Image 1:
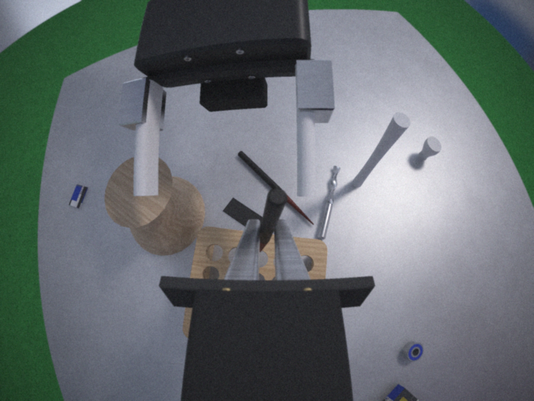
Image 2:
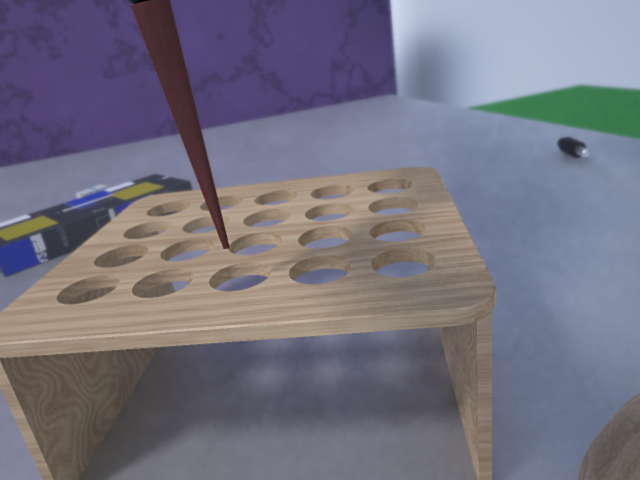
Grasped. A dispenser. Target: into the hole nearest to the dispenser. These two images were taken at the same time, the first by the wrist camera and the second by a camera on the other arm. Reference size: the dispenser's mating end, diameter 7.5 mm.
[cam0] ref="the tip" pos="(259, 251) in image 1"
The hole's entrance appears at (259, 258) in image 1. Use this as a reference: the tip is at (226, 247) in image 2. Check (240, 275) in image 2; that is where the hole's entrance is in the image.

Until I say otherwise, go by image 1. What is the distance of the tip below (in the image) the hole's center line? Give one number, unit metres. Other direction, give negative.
-0.005
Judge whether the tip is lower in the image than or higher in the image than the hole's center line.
Higher
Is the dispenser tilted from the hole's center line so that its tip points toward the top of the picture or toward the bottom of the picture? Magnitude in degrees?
Down, 0.2 degrees
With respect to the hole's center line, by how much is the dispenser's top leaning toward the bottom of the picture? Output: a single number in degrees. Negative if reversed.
-0.2
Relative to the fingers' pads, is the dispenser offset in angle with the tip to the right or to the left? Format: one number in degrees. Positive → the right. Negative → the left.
-4.5
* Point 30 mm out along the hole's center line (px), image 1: (258, 253)
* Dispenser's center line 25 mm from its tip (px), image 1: (261, 246)
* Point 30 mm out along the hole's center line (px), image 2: (214, 157)
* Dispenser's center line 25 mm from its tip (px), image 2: (193, 142)
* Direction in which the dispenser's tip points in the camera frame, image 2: [0.21, 0.90, 0.39]
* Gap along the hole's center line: 0.010 m
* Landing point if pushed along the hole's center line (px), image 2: (234, 285)
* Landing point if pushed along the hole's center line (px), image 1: (260, 253)
